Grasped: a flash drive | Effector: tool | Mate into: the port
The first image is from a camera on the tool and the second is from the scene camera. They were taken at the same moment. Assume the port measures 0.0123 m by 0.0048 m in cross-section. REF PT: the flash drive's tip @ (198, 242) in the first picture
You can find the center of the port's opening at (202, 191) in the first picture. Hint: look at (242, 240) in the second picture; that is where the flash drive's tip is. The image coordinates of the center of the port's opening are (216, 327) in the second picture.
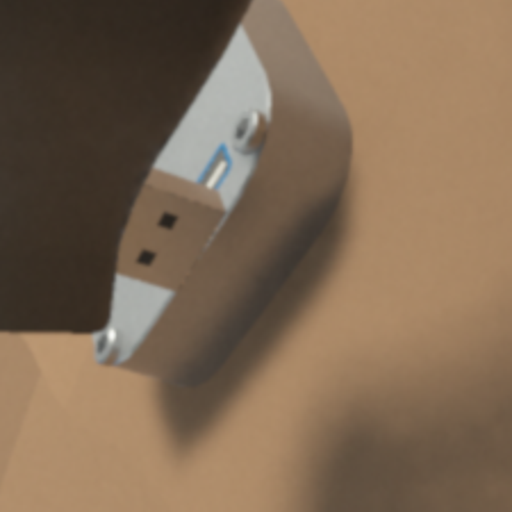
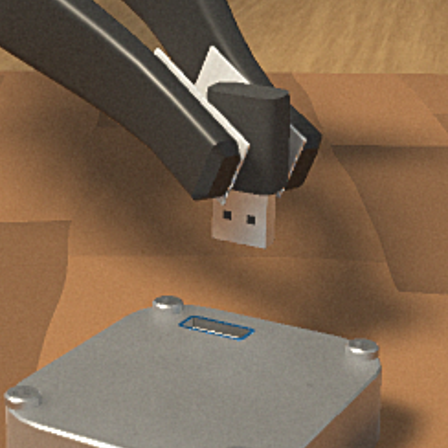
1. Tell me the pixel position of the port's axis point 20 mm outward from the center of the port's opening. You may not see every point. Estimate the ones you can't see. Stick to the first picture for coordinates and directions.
(70, 143)
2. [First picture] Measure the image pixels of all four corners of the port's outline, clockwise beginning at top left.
(221, 147), (229, 166), (184, 235), (178, 214)
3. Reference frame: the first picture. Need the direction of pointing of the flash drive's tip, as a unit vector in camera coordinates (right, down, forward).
[0.92, 0.27, 0.28]
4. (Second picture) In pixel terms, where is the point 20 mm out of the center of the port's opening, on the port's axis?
(217, 225)
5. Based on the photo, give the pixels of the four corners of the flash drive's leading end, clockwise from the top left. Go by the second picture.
(211, 238), (220, 232), (274, 243), (265, 249)
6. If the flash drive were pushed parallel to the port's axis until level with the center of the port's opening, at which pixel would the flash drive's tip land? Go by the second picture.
(241, 283)
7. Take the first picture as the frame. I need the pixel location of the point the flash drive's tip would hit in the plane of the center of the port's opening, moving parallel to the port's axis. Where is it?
(265, 265)
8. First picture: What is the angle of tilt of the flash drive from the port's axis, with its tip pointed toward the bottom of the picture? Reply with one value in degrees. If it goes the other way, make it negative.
-1
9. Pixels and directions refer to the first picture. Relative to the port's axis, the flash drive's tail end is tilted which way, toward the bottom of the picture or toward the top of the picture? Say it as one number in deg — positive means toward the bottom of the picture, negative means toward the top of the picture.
1
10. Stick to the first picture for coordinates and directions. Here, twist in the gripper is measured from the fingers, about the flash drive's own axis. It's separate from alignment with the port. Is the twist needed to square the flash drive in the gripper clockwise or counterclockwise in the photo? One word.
clockwise
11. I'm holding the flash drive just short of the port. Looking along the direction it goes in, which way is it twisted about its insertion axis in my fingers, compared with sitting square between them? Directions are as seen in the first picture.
Counterclockwise
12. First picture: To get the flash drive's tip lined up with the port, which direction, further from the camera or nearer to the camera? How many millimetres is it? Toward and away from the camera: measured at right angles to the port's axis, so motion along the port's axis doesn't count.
Further, 23.3 mm
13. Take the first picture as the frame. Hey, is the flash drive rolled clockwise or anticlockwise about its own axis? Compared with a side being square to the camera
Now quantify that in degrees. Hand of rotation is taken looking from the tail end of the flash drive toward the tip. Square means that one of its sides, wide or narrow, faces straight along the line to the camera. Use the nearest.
Clockwise, 30°
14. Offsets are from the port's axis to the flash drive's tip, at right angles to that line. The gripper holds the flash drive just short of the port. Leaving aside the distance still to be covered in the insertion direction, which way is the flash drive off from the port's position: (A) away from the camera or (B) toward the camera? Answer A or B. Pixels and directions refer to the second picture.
A
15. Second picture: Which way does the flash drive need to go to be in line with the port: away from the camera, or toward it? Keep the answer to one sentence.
It needs to go toward the camera.
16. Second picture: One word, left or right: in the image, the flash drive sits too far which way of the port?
right
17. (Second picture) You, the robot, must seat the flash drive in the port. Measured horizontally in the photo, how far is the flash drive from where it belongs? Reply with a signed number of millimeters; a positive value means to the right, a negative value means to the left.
+4.8 mm
